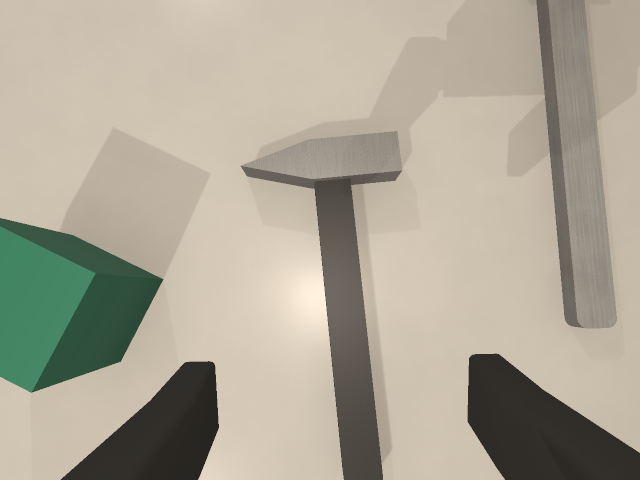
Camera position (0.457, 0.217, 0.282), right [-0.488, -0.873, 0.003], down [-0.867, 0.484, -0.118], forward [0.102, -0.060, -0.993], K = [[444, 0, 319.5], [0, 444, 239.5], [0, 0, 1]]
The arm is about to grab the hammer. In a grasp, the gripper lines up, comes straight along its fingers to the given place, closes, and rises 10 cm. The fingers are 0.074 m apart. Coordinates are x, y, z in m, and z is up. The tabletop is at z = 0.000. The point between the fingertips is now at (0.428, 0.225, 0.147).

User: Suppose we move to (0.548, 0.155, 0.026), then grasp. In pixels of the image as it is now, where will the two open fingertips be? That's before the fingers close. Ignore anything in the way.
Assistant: (274, 111) and (397, 108)

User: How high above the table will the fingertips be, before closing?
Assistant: 0.026 m

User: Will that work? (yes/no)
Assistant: no
